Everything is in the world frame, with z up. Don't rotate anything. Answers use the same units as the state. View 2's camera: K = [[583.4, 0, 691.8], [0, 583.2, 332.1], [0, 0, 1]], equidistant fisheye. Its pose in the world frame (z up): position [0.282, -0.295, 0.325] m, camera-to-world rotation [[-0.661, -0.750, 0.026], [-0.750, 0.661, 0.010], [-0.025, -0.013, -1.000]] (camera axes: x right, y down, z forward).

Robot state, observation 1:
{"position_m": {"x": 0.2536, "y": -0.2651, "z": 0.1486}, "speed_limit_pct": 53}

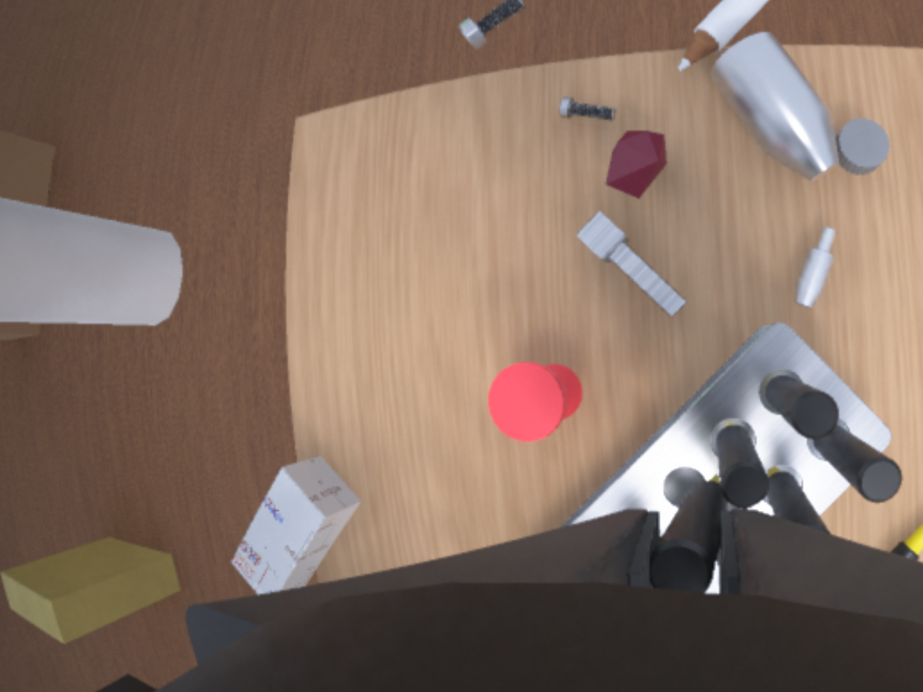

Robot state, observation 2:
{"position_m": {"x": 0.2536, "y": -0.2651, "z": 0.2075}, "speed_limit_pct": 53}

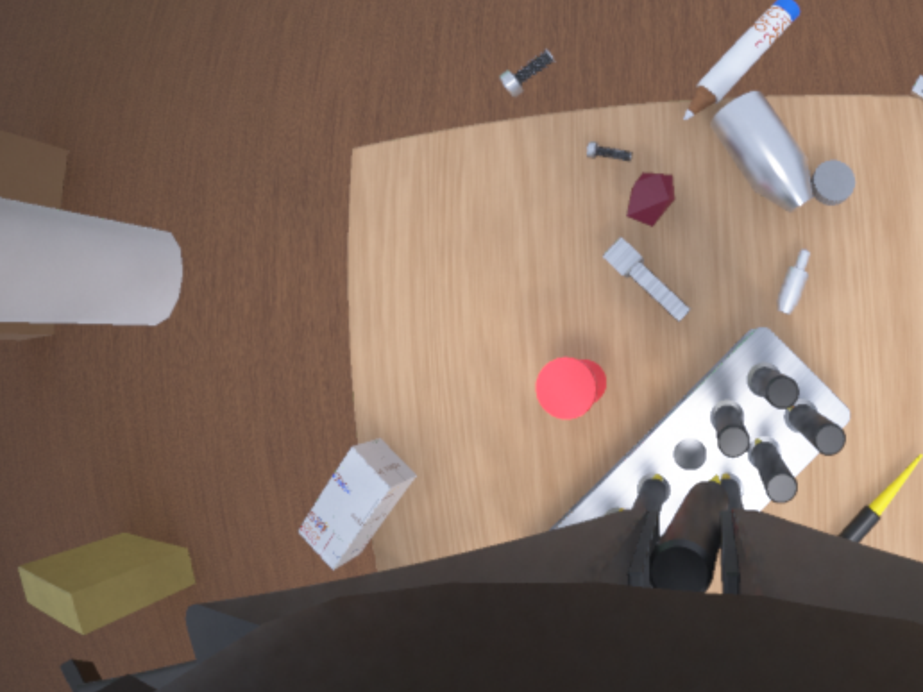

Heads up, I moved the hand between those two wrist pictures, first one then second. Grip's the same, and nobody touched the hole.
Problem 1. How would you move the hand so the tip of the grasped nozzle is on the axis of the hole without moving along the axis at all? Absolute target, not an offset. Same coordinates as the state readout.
{"x": 0.2571, "y": -0.2543, "z": 0.2075}
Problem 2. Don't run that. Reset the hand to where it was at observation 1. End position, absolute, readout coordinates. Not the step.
{"x": 0.2536, "y": -0.2651, "z": 0.1486}
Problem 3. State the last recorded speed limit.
53%
